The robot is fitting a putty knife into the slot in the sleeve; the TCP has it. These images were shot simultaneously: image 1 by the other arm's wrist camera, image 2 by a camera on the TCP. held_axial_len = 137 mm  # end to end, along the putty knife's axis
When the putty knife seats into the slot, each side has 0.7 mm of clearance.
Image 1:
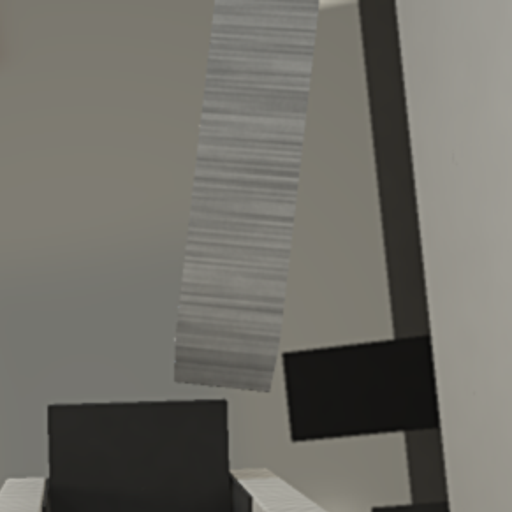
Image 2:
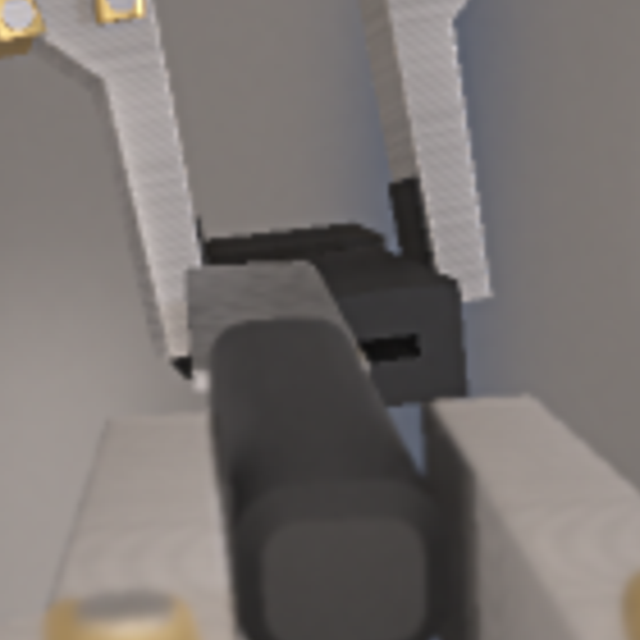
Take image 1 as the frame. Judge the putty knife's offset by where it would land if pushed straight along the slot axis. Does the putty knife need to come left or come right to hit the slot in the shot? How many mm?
Left, 15.2 mm
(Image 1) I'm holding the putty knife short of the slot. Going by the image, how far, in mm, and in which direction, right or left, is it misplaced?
15.2 mm, right
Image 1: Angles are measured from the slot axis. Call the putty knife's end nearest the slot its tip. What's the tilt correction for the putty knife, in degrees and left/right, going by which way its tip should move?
8° right
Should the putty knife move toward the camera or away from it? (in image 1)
away
